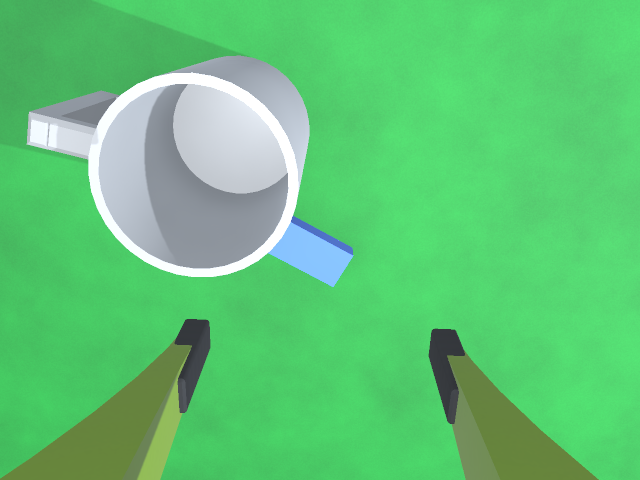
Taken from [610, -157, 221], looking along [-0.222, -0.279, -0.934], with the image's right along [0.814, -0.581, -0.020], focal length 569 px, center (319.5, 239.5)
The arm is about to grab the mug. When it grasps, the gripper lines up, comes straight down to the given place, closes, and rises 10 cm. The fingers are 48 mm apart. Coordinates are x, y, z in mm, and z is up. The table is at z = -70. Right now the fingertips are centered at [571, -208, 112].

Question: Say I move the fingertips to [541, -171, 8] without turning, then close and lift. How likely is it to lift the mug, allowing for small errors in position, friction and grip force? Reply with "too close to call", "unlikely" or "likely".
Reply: unlikely

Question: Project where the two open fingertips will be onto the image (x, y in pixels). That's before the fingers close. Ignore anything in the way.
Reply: [142, 164] and [267, 168]

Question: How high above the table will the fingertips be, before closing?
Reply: 78 mm

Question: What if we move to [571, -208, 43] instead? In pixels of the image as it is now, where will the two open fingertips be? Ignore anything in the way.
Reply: [251, 228] and [396, 233]

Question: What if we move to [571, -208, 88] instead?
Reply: [229, 286] and [414, 293]

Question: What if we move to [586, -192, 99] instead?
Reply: [227, 221] and [439, 229]

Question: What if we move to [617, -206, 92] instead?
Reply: [375, 183] and [581, 191]

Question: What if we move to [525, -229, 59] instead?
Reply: [177, 366] and [321, 372]

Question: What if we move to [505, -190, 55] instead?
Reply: [56, 306] and [202, 312]

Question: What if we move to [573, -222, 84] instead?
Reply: [269, 313] and [446, 320]
